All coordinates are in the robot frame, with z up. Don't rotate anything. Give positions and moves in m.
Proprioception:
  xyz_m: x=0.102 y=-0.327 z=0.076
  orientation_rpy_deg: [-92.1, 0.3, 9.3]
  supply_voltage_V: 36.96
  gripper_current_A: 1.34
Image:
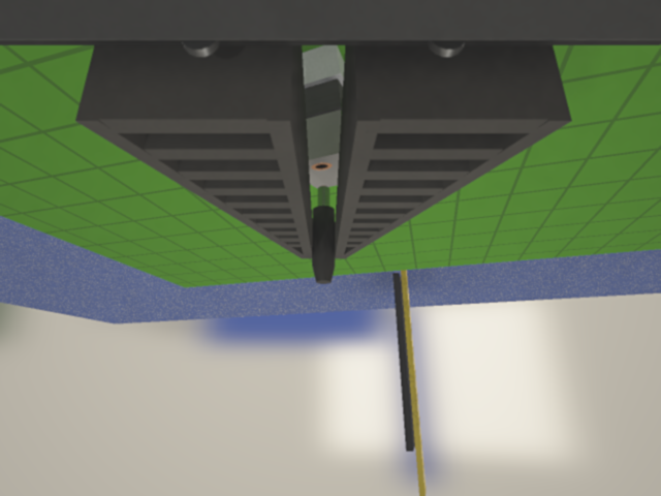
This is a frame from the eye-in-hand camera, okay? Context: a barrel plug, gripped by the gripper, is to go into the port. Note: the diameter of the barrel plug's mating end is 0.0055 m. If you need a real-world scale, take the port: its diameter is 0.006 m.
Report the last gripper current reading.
1.34 A

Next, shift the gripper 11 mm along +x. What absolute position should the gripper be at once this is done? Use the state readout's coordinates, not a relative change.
x=0.113 y=-0.327 z=0.076
